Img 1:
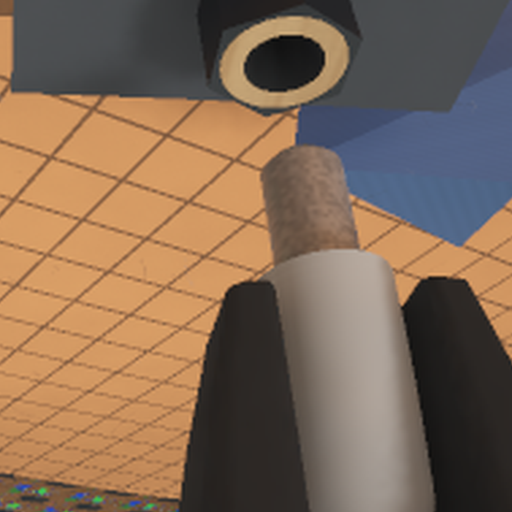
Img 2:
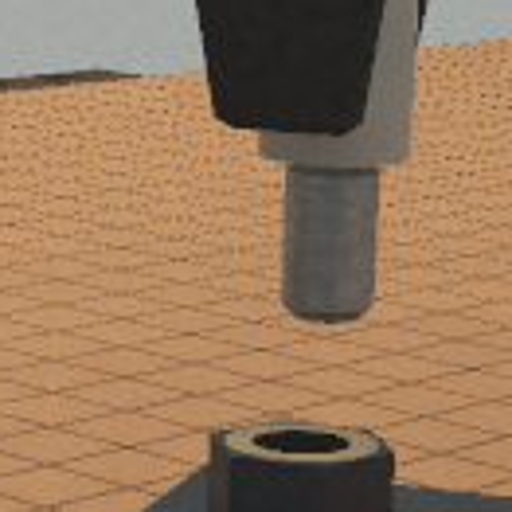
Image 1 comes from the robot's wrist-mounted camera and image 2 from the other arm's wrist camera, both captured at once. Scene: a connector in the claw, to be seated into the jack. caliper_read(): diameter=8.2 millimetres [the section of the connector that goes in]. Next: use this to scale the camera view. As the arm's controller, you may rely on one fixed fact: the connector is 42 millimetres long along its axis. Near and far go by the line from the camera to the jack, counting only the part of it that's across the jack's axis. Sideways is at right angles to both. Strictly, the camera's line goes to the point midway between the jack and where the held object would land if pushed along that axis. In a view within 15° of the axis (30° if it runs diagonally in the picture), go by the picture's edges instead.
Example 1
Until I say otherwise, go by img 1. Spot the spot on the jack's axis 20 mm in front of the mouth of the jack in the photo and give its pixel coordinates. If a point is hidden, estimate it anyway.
[318, 226]

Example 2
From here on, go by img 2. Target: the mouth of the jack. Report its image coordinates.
[301, 442]

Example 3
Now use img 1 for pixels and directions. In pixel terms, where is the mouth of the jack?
[284, 64]

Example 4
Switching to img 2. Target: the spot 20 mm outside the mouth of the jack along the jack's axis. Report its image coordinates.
[311, 217]

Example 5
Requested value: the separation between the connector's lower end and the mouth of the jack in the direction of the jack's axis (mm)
11.4 mm

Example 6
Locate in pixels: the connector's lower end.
[326, 316]

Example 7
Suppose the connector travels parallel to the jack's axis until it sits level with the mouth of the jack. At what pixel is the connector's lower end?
[320, 444]

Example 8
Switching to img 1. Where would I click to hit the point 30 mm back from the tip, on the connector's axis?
[347, 458]

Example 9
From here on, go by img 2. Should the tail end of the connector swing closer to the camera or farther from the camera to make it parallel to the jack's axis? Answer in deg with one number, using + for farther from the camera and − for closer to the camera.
0

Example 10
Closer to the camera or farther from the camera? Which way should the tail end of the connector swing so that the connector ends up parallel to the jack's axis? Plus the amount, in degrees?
0 deg

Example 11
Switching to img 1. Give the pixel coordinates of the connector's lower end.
[299, 162]

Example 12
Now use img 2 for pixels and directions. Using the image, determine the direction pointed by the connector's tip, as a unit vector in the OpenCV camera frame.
[-0.03, 0.94, 0.35]

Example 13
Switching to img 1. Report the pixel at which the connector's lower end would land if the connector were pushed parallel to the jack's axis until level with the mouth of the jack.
[281, 75]
